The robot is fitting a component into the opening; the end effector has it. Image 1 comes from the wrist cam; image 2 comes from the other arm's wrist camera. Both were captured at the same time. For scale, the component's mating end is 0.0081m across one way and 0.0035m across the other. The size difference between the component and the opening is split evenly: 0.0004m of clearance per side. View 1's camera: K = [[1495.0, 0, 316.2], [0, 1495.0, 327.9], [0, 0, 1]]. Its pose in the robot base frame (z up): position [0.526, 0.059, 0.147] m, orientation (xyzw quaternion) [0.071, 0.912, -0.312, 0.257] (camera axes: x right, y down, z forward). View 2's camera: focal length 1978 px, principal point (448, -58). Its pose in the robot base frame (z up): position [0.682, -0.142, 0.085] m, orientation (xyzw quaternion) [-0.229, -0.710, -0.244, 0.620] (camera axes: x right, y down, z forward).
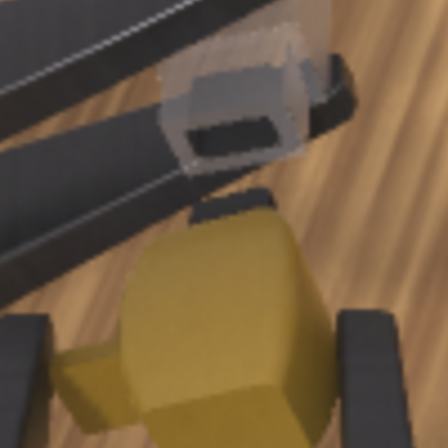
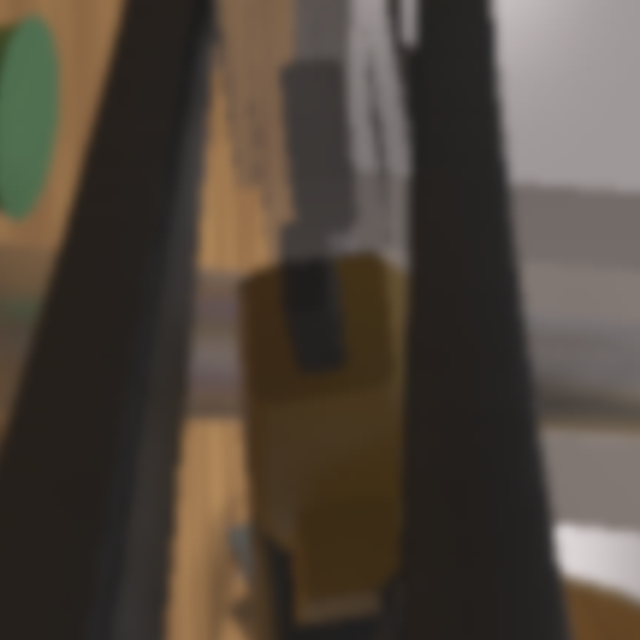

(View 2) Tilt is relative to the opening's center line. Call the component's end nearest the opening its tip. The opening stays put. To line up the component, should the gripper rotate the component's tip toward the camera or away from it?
Rotate the tip 4.6° away from the camera.
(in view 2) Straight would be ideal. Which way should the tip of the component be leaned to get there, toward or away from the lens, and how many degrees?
Away from the lens, 4.6°
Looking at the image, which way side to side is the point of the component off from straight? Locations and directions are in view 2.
Left
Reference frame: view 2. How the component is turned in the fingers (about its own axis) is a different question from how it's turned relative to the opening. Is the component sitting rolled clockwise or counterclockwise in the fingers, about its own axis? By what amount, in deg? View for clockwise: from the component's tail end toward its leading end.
Counterclockwise, 17.7 degrees
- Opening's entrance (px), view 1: (233, 138)
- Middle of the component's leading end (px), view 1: (234, 206)
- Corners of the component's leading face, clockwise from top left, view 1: (190, 203), (266, 184), (277, 209), (202, 228)
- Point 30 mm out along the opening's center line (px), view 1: (211, 390)
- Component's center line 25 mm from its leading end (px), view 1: (228, 404)
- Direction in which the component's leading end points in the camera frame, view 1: [-0.02, -0.73, 0.69]
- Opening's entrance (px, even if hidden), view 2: (321, 185)
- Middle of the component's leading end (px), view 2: (303, 263)
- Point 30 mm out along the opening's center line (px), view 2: (343, 459)
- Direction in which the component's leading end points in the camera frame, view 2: [-0.10, -0.71, -0.69]
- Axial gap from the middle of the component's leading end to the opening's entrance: 7 mm
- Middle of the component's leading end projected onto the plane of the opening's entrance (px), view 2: (296, 188)
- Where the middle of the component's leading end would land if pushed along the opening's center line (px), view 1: (238, 149)
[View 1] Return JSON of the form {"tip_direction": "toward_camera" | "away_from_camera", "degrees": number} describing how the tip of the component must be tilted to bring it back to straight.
{"tip_direction": "toward_camera", "degrees": 6.7}
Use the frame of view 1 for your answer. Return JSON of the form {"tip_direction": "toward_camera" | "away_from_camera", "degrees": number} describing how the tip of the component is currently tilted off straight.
{"tip_direction": "away_from_camera", "degrees": 6.7}
